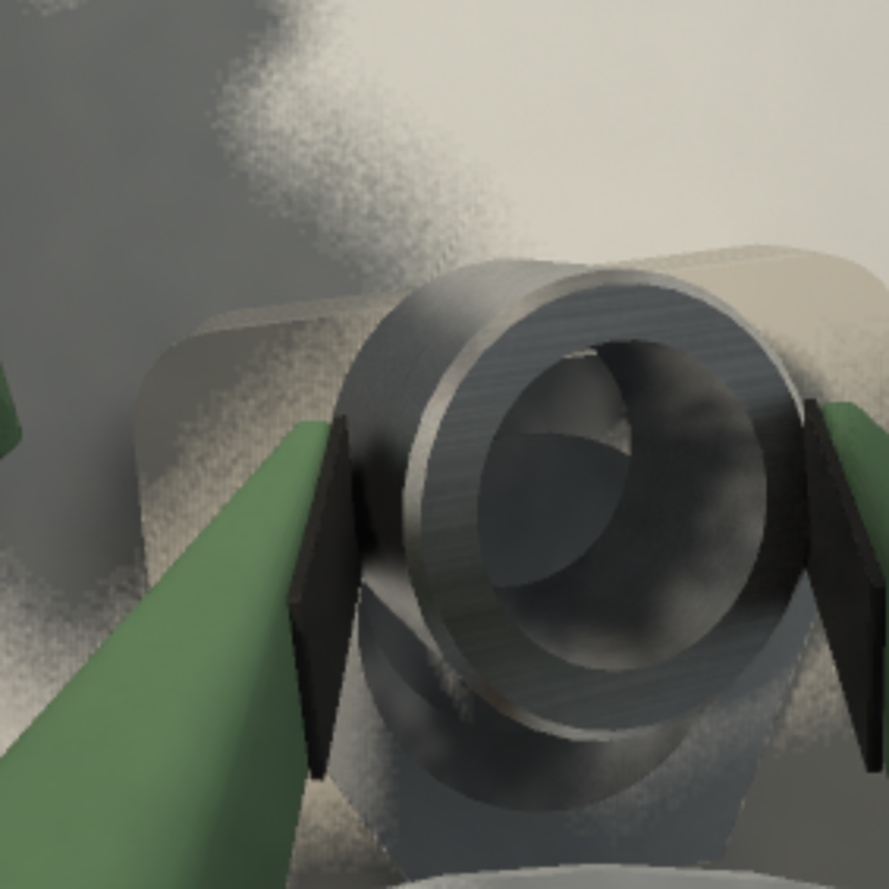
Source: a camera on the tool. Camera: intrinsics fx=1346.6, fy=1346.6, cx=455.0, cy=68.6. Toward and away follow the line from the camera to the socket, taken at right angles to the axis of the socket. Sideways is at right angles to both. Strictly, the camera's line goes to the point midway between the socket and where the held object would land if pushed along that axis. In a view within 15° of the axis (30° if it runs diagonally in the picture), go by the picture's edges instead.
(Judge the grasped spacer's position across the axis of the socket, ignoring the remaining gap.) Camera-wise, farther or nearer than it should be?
Nearer

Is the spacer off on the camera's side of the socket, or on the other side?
the camera's side

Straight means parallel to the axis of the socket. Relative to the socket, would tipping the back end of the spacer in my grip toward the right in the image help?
No
